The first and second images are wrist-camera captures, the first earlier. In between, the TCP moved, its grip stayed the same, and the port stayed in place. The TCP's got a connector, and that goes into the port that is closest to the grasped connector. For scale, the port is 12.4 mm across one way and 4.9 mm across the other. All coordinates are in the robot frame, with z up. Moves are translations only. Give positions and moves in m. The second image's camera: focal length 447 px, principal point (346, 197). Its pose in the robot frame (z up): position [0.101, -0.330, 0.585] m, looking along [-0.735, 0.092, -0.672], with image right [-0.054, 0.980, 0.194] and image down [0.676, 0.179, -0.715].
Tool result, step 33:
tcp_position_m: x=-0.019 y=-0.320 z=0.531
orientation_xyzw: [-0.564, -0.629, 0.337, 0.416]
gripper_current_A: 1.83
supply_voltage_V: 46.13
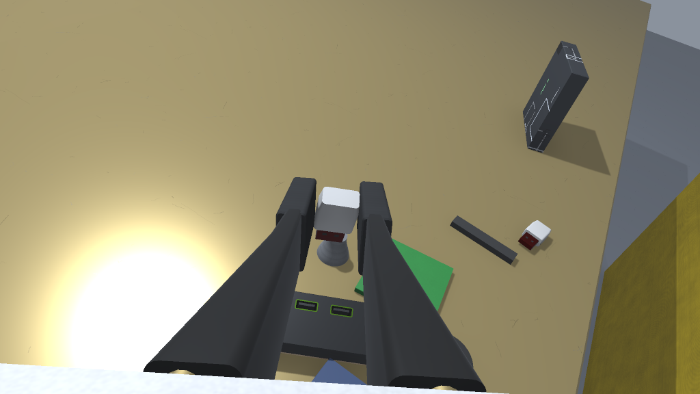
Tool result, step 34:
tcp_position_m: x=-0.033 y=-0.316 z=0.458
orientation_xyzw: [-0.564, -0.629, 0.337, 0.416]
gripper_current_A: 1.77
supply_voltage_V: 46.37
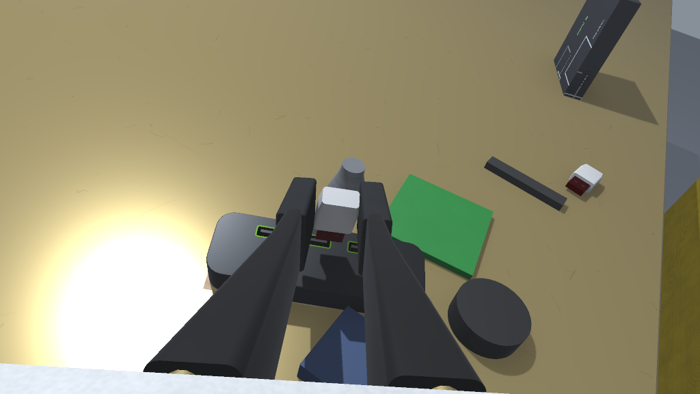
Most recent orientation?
[-0.564, -0.629, 0.337, 0.416]
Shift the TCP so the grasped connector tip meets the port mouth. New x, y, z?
x=-0.036 y=-0.321 z=0.450
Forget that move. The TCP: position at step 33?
x=-0.019 y=-0.320 z=0.531
